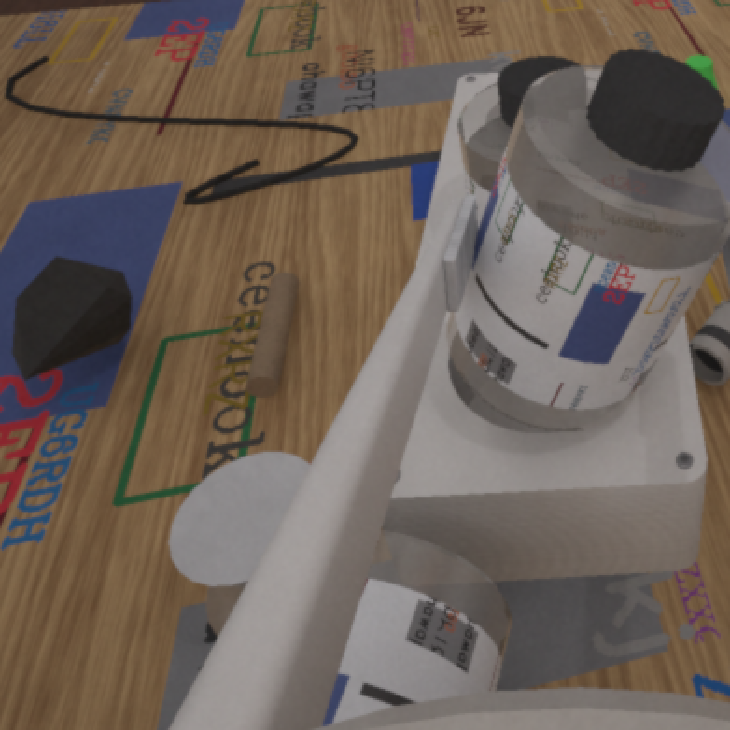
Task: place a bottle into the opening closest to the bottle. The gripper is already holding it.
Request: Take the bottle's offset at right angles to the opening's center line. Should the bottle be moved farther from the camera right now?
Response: Yes
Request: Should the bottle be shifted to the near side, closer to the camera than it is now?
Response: No
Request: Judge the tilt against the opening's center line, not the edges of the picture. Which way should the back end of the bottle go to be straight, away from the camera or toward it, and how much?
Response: Away from the camera, 3 degrees.
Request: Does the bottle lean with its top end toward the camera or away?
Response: toward
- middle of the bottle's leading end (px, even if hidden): [545, 346]
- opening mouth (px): [547, 349]
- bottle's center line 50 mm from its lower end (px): [610, 206]
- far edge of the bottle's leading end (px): [541, 278]
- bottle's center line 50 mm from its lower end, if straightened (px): [532, 195]
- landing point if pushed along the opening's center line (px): [547, 368]
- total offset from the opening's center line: 6.7 mm
